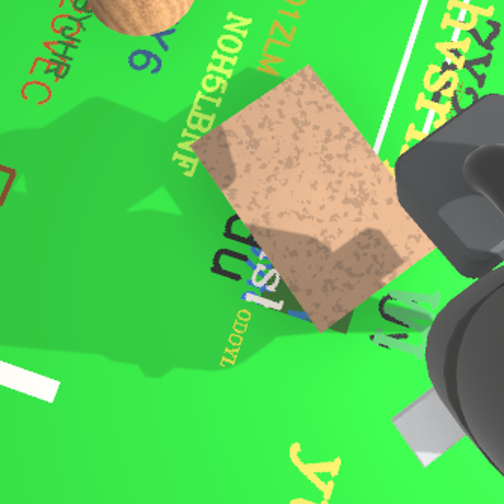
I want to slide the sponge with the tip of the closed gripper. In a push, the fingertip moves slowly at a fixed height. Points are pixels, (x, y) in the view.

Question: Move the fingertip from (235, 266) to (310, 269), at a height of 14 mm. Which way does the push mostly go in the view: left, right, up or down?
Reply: right

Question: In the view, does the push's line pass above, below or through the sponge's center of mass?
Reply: Below it

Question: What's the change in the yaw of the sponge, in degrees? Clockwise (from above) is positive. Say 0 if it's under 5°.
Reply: -18
